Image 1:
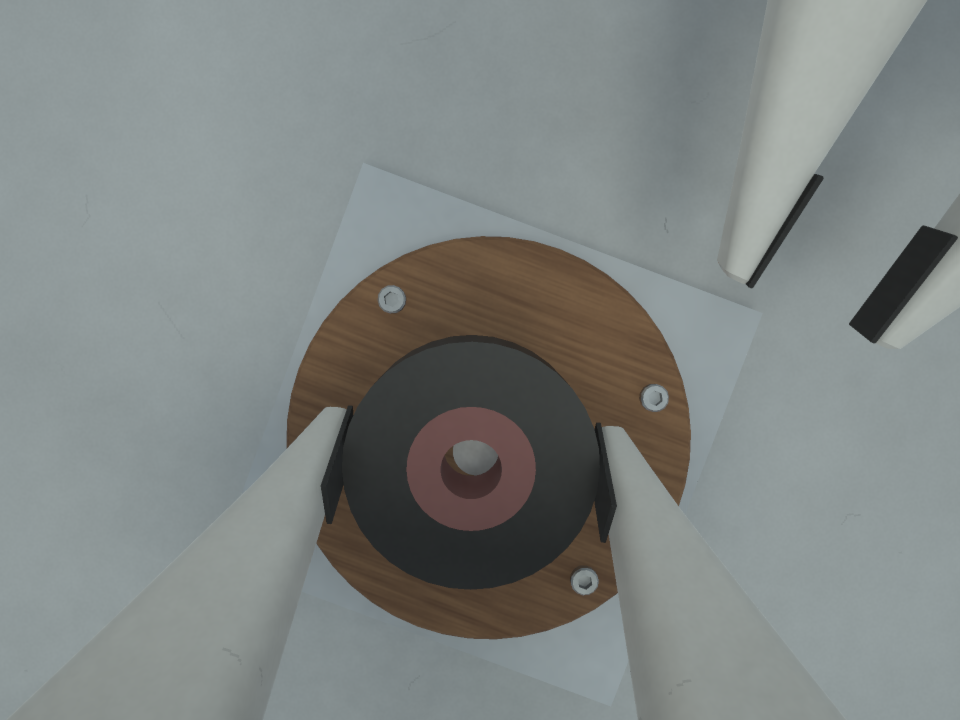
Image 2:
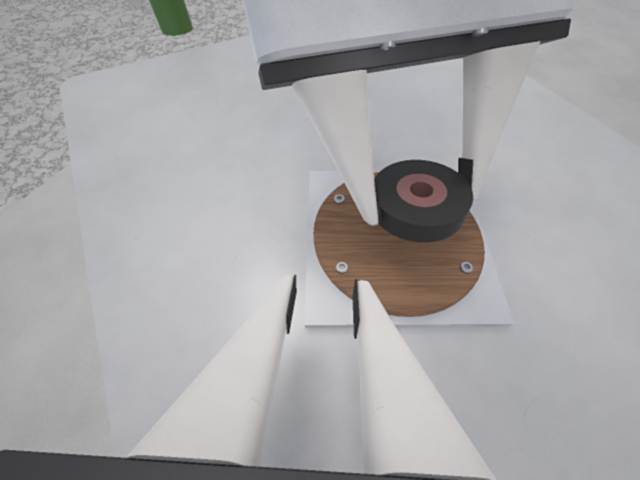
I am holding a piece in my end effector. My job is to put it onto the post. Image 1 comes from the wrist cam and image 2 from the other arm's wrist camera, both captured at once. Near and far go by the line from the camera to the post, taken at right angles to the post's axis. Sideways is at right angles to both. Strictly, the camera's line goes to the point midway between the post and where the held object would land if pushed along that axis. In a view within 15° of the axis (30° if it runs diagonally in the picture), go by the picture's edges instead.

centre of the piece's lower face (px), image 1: (471, 449)
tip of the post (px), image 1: (477, 451)
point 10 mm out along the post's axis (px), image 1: (476, 461)
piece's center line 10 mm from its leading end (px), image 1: (471, 467)
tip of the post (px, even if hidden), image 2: (412, 210)
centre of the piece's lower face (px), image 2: (416, 207)
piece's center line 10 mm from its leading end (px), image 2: (421, 191)
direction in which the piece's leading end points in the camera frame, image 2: [0.04, 0.60, 0.80]
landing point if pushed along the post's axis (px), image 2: (414, 211)
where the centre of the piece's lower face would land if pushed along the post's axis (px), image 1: (471, 446)

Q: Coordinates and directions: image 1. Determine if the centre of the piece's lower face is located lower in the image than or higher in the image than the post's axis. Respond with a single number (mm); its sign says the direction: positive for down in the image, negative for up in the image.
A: -0.8

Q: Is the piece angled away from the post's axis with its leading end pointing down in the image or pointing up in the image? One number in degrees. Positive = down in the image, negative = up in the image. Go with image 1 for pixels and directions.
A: -7

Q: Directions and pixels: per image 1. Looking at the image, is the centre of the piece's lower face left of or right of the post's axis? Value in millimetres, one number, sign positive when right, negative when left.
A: -1.1

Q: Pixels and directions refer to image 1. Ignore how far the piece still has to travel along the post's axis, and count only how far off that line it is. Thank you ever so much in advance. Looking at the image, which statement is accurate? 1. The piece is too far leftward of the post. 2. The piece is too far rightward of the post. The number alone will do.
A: 1
